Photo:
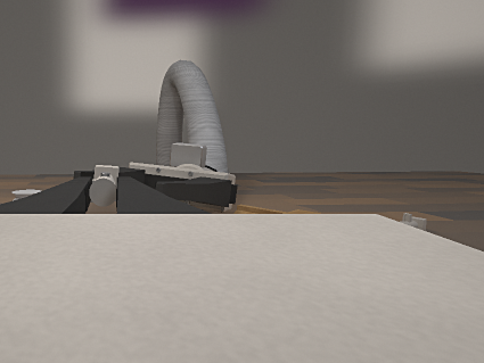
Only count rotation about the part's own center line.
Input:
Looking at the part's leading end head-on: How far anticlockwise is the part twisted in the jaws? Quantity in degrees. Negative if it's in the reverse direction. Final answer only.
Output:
+4
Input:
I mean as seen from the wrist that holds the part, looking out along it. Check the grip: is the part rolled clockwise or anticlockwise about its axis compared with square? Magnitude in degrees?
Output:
4° clockwise
